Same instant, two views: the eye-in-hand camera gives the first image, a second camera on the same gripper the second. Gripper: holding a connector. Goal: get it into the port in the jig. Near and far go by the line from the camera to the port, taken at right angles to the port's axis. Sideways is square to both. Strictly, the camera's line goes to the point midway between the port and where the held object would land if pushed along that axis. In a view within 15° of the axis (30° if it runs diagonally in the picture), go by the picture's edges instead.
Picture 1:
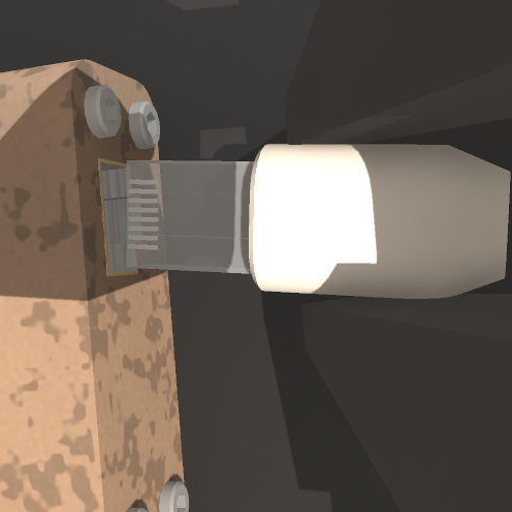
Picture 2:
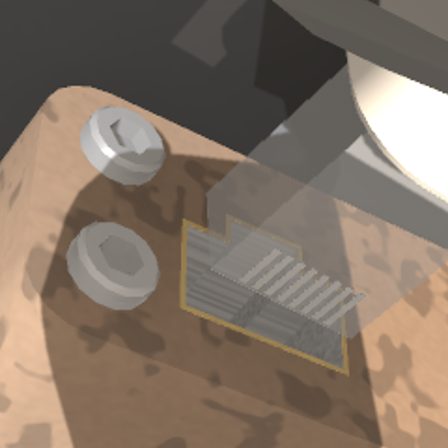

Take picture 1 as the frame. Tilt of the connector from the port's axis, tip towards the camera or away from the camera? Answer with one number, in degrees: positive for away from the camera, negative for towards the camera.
-0.5
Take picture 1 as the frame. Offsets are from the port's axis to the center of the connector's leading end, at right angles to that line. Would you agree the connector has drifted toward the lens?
No
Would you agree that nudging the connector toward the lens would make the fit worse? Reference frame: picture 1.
No
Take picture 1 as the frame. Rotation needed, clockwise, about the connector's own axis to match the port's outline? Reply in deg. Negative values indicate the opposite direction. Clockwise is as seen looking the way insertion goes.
2.4
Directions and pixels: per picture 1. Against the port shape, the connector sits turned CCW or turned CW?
CCW
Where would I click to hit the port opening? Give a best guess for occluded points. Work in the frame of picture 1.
(118, 218)
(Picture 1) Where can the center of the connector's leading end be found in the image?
(137, 213)
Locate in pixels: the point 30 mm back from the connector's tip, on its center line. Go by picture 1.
(407, 222)
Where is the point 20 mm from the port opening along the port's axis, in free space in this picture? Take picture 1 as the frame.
(291, 201)
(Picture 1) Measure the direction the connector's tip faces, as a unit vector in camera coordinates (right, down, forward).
[-0.96, -0.05, 0.28]
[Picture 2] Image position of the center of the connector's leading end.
(276, 268)
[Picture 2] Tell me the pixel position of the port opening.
(265, 297)
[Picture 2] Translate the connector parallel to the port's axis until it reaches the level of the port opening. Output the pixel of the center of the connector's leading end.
(260, 285)
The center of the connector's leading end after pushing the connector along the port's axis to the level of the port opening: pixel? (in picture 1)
(121, 215)
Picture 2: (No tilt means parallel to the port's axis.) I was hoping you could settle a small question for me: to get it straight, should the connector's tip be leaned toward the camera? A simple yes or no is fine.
No
